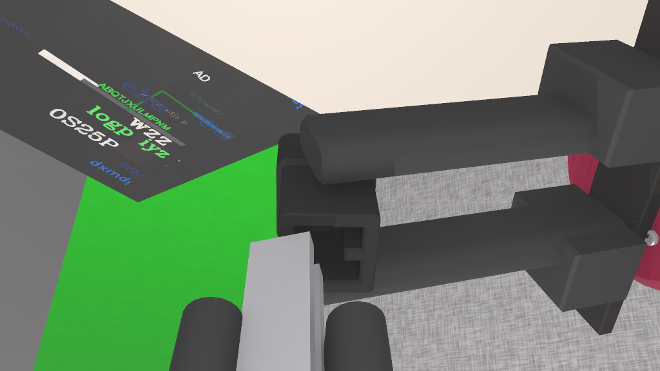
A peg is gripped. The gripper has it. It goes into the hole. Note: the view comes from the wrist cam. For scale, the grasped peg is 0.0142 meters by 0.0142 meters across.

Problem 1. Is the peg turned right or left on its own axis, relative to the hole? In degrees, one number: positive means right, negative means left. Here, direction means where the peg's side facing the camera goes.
-15
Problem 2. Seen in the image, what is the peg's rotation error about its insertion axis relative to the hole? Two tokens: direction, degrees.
anticlockwise 15
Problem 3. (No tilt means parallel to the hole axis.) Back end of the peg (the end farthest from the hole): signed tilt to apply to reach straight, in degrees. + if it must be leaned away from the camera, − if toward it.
-2°
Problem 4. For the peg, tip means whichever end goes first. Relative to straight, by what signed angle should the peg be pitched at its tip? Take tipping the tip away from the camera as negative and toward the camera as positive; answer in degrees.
-2°
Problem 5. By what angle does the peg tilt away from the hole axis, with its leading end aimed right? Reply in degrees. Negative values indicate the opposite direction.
0
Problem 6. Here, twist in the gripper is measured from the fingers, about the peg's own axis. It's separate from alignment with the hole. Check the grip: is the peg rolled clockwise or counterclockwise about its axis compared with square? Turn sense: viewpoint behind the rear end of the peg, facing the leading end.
counterclockwise
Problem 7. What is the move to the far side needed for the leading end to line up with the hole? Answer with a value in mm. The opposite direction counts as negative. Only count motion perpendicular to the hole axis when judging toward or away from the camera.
0.4
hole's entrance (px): x=328, y=255
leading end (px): x=287, y=259
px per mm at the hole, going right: 4.1
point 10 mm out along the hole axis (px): x=329, y=282
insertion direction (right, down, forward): [-0.04, -0.52, 0.85]
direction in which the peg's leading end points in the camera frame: [-0.03, -0.55, 0.83]
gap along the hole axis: 2.1 mm
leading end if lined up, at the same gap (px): x=328, y=260
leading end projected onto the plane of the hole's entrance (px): x=287, y=254
